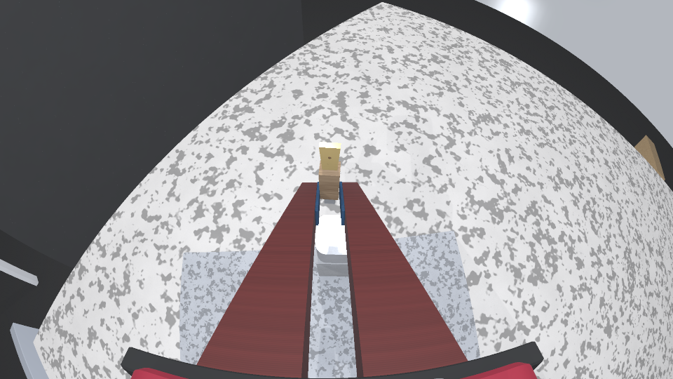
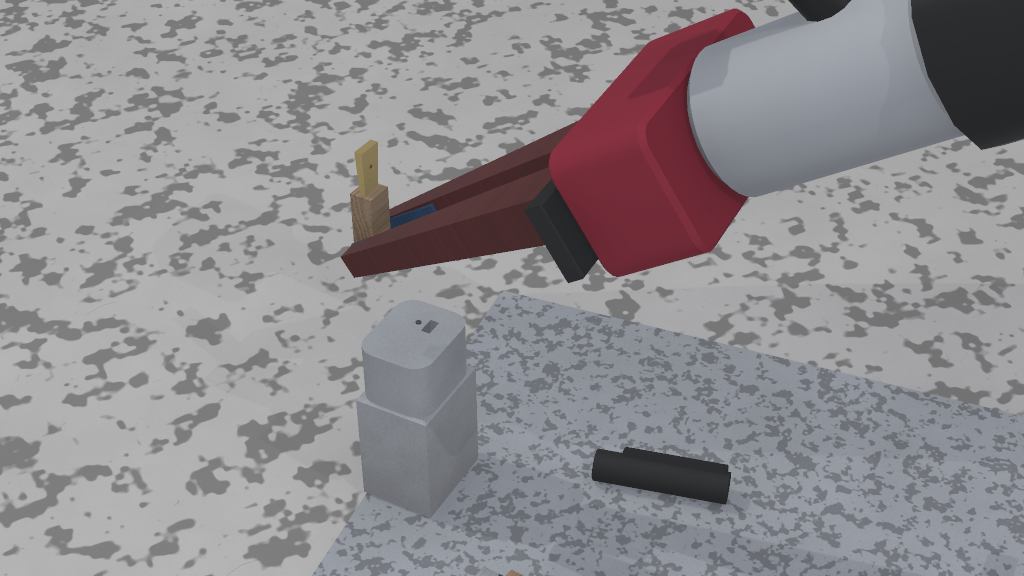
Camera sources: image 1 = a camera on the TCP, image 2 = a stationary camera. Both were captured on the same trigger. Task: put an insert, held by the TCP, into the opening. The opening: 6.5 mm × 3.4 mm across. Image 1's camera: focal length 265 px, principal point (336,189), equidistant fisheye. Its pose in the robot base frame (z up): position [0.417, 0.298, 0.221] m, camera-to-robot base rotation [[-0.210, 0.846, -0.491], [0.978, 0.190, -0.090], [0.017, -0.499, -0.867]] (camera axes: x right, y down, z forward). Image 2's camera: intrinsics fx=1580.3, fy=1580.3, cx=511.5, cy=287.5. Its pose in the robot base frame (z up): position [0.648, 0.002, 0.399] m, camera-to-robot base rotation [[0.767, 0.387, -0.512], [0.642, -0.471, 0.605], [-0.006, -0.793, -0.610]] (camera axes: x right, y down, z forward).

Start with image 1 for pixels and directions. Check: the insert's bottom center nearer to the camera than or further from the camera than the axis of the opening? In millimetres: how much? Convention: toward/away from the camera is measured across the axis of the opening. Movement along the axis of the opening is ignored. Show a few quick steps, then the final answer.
Image 1: bottom at (329,201), opening at (351,238)
Image 2: bottom at (374,273), opening at (430,326)
Let g be the gap along the axis, d the offset away from image 1's camera, and s the offset to the right in image 1
s ≈ -14.3 mm
In image 1 it looks 17.2 mm out along the axis: 0.34 g + 0.93 d + 0.12 s = 17.2
In image 2 it looks 18.0 mm out along the axis: 0.78 g + 0.38 d + 0.5 s = 18.0
Solving: g = 27.2 mm, d = 10.4 mm
=> 10.4 mm further
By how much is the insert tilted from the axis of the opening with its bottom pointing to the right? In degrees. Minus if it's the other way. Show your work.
Bottom at (329,201)
30 mm back along its center line: (329,170)
If it were straight, that would be at (329,170)
The difference has a component of 0.5 px to the right
At about 2.25 px/mm, that's 0.5 / 2.25 = 0.2 mm
Its back end leans asin(0.2 / 30) = 0° that way
=> 0
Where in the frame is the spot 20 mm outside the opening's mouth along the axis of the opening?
(353,226)
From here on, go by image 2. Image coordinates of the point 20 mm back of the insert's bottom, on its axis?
(371,222)
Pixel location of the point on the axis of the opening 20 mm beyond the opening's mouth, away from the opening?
(427,279)
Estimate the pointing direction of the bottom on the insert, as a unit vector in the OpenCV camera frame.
[0.00, 0.80, 0.60]
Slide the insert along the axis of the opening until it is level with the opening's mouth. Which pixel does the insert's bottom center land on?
(379,339)
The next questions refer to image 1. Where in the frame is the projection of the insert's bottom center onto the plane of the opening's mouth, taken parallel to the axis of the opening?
(329,221)
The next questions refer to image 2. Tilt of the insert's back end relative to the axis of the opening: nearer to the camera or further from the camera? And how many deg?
0 degrees
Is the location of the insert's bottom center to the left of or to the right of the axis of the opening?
left
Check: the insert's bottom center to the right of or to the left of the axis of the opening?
left
